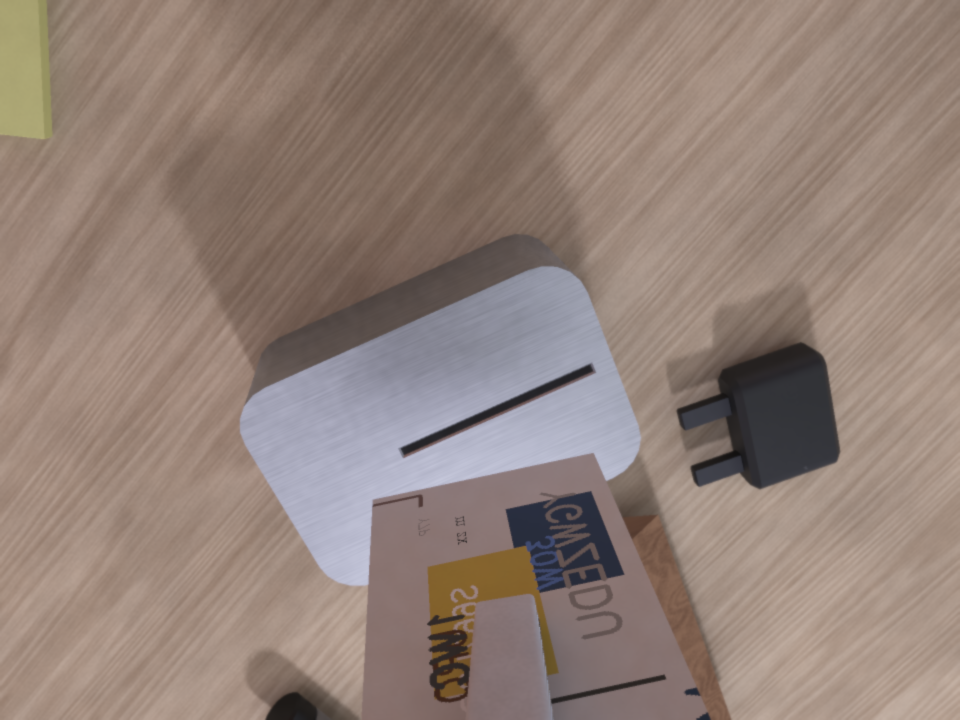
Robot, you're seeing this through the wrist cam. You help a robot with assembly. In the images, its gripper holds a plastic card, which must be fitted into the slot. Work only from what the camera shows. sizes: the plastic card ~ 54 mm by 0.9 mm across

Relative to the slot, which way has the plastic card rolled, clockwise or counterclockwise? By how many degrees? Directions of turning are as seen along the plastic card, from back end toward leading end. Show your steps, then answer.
Across its leading end, its midline runs from (378, 499) to (588, 455)
Matched to the slot, that would run from (386, 516) to (582, 436)
So it's rolled about 12° clockwise
Answer: Clockwise, 12 deg

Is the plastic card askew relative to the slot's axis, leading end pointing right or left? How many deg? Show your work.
Leading end at (483, 477)
30 mm back along its center line: (497, 553)
If it were straight, that would be at (504, 547)
The difference has a component of 8.2 px left
At about 4.87 px/mm, that's 8.2 / 4.87 = 1.7 mm
Its back end leans asin(1.7 / 30) = 3° that way, so its leading end points right
Answer: Right, 3 deg

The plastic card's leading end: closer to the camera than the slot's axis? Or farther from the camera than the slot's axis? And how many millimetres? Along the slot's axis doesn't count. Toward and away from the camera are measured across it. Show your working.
Leading end at (483, 477), slot at (497, 410)
Gap along the axis ≈ 24.8 mm
Pushed straight in, it lands at (470, 432)
Its miss has a component of 12.2 px farther from the camera
Scale that way ≈ 3.37 px/mm
Offset = 12.2 / 3.37 = 3.6 mm
Answer: Farther, 3.6 mm

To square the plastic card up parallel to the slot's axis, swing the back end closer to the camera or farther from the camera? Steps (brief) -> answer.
Leading end at (483, 477)
30 mm back along its center line: (497, 553)
If it were straight, that would be at (504, 547)
The difference has a component of 3.9 px farther from the camera
At about 4.09 px/mm, that's 3.9 / 4.09 = 1.0 mm
Its back end leans asin(1.0 / 30) = 2° that way, so its leading end points closer to the camera
Answer: Closer
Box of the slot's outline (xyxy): [400, 364, 593, 456]
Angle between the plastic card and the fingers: 5 deg
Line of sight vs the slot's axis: 26 deg
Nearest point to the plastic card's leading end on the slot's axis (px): (513, 453)
